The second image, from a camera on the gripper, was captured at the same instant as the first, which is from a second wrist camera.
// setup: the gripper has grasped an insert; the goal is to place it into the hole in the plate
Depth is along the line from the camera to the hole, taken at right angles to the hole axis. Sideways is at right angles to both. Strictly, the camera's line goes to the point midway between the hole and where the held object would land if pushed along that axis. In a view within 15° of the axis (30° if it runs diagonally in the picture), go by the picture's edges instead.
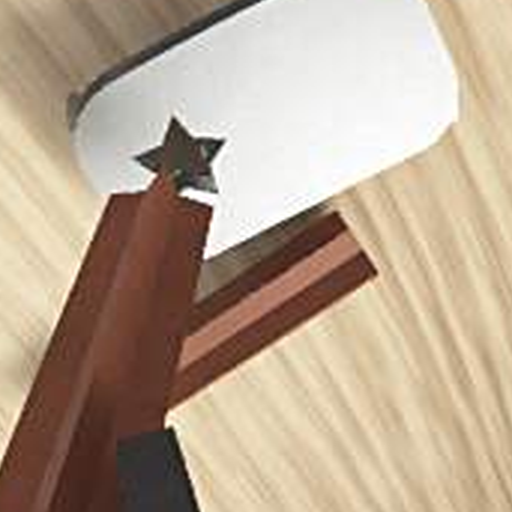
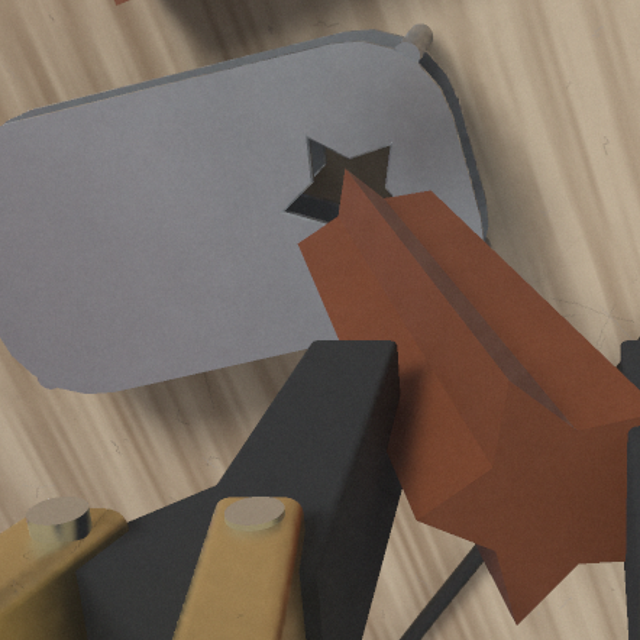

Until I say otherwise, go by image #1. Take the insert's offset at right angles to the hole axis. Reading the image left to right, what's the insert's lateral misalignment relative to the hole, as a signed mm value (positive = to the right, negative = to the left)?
-9.0 mm
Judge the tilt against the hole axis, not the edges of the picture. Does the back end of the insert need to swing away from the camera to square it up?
No
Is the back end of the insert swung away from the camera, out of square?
Yes
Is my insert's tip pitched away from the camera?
No.
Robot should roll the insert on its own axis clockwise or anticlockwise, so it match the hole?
anticlockwise
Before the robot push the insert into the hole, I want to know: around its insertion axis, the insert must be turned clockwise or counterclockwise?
Counterclockwise
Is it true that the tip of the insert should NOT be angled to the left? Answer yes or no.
no
